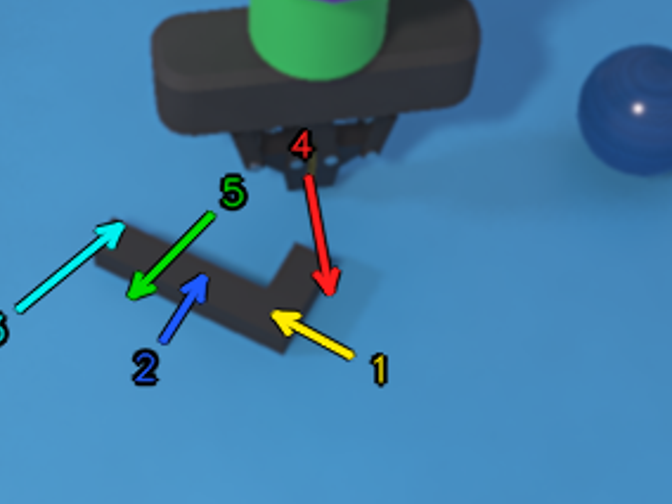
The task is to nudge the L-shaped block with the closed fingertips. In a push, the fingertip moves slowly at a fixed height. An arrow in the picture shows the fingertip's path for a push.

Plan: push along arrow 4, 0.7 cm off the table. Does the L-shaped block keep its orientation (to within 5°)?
No
